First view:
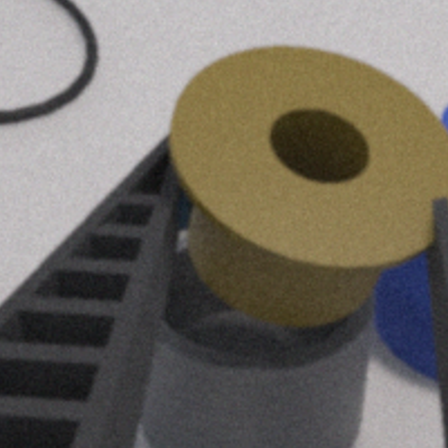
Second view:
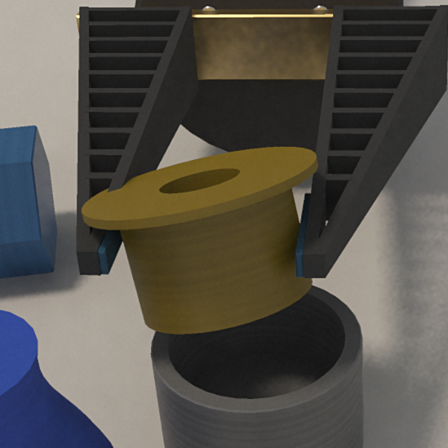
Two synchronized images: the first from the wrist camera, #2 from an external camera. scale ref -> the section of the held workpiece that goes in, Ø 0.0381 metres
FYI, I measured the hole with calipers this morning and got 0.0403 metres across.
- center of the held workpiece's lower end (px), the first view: (284, 242)
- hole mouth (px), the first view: (254, 288)
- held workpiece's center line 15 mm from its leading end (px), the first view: (303, 191)
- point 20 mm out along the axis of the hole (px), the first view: (257, 202)
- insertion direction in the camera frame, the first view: [-0.03, 0.86, 0.51]
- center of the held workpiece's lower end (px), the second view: (228, 298)
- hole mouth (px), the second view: (256, 338)
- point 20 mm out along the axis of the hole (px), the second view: (251, 266)
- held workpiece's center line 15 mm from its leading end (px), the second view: (212, 234)
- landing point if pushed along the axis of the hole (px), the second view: (232, 338)
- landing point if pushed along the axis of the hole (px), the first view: (282, 289)
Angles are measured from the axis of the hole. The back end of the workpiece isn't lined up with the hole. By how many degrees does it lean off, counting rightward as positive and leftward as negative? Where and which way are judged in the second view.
-8°
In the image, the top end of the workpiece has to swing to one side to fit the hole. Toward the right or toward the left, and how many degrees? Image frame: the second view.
Toward the right, 8°
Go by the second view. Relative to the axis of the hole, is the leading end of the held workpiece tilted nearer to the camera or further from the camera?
nearer
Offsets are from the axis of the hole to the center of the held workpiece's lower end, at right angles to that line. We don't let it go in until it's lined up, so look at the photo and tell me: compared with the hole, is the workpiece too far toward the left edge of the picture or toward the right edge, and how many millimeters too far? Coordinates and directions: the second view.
Toward the left edge, 5.5 mm
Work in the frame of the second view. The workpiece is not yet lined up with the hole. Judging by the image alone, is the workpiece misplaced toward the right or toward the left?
Toward the left
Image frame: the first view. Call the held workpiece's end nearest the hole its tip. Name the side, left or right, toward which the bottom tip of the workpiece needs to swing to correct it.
right
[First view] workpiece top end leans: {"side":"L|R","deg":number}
{"side":"R","deg":11}
